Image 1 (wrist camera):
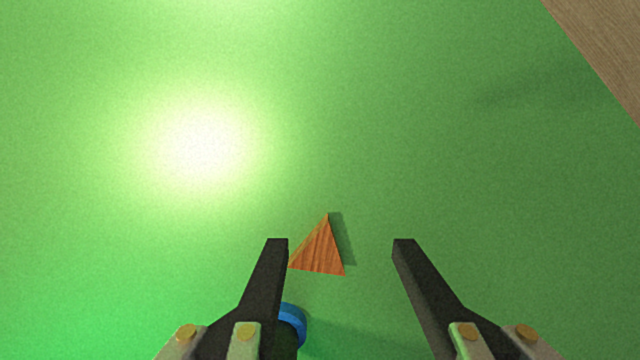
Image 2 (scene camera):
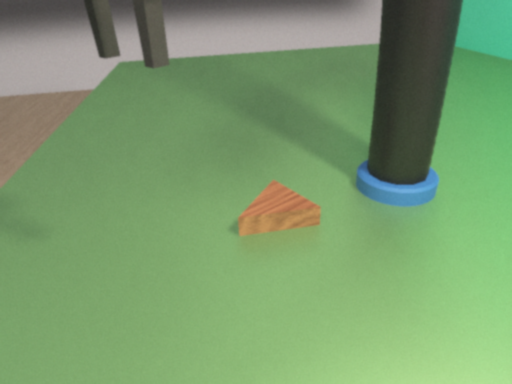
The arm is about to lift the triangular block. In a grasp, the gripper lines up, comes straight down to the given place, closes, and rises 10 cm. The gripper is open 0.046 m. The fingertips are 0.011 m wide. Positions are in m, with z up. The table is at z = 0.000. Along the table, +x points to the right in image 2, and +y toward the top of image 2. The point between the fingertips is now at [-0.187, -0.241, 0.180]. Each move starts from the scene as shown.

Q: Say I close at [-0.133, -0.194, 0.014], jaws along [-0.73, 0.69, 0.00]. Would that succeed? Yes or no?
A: No

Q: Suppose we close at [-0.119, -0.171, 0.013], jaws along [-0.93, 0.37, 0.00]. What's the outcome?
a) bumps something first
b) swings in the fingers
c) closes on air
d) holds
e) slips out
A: a

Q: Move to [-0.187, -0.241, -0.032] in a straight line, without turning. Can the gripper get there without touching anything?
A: No.

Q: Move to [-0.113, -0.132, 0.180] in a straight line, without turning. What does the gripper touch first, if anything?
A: Nothing
